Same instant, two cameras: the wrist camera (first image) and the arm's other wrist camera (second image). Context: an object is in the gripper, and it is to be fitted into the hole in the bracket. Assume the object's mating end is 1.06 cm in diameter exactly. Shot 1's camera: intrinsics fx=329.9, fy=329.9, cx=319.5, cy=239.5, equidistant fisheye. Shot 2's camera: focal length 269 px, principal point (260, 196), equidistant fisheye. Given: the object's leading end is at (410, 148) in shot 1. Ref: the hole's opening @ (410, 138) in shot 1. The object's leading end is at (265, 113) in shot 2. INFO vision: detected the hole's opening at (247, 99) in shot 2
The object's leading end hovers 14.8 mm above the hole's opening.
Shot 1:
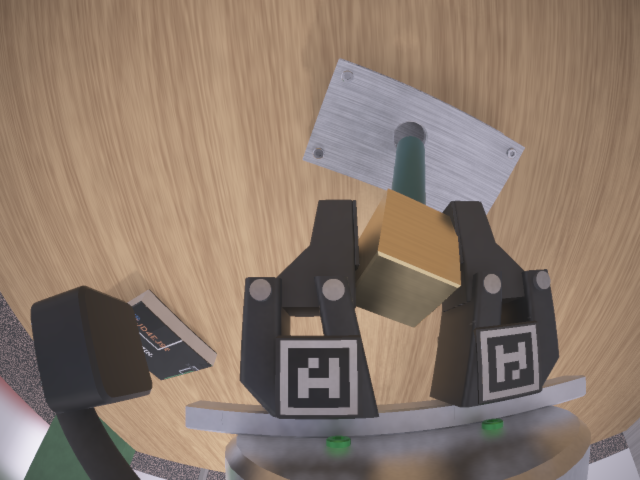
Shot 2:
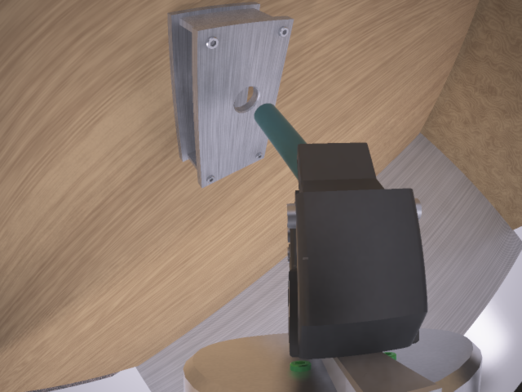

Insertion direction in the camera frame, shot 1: [0.07, -0.53, 0.84]
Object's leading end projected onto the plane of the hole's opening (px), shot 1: (404, 138)
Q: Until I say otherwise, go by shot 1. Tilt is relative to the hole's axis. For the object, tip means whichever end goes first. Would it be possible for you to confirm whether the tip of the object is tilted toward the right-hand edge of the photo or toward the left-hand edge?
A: It is tilted toward the right-hand edge.
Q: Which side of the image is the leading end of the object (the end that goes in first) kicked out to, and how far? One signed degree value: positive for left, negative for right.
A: -10.1°
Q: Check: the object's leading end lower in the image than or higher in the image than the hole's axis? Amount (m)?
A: 0.000 m
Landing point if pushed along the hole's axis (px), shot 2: (245, 96)
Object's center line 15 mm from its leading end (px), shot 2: (281, 133)
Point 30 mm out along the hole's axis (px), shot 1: (426, 161)
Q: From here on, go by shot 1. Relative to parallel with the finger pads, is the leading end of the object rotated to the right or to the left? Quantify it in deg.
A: 14.2° right
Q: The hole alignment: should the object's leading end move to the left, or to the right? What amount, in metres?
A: 0.003 m right
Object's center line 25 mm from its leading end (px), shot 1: (408, 185)
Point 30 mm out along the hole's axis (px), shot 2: (289, 137)
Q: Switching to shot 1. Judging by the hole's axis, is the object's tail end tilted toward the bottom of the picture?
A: Yes
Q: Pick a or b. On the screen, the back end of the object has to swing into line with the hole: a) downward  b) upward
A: b
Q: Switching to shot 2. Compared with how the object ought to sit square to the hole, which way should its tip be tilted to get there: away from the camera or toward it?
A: Toward it
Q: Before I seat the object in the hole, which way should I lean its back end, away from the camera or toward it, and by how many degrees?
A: Away from the camera, by 14.1 degrees.
